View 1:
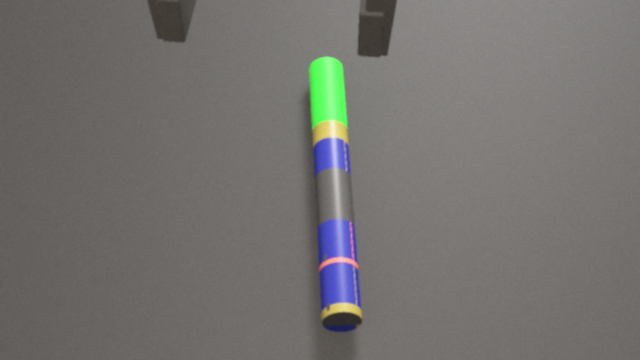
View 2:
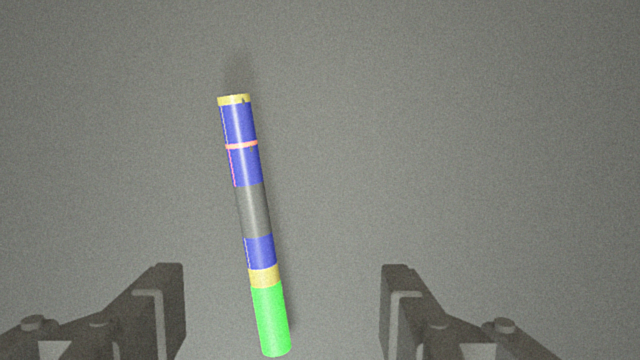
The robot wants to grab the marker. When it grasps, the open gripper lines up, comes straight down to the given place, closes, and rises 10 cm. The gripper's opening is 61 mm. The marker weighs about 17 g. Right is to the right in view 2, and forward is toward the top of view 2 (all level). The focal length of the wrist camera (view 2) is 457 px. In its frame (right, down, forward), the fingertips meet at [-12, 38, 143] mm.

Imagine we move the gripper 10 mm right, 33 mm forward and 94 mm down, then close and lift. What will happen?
A finger hits the marker on the way in.

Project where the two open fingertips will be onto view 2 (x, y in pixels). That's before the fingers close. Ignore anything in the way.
[253, 153] and [375, 154]

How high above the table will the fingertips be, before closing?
13 mm

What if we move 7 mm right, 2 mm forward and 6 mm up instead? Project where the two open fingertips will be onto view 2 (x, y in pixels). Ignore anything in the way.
[202, 305] and [405, 306]

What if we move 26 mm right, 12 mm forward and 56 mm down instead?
[281, 214] and [423, 215]

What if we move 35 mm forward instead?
[178, 191] and [382, 193]

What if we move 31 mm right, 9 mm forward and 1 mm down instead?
[284, 273] and [480, 275]
